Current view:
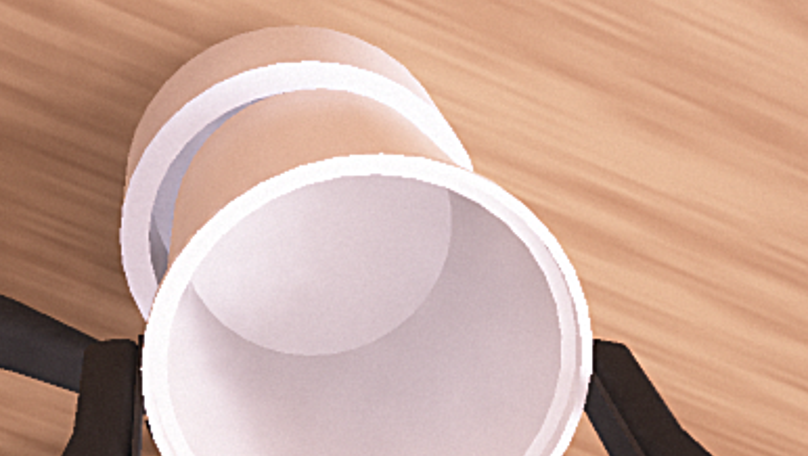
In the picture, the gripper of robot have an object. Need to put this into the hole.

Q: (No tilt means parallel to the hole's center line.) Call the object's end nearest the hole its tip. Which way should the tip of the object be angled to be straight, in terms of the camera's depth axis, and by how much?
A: Toward the camera, 4°
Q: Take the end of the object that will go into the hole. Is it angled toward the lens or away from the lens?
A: Away from the lens
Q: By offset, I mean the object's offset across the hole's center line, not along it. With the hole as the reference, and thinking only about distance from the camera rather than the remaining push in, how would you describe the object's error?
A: Closer to the camera than the target
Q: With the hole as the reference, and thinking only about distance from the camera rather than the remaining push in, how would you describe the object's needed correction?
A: Further from the camera
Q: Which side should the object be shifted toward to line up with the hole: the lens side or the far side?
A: the far side
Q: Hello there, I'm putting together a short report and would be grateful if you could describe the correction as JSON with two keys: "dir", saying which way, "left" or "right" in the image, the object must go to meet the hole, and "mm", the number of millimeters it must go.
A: {"dir": "left", "mm": 2.2}
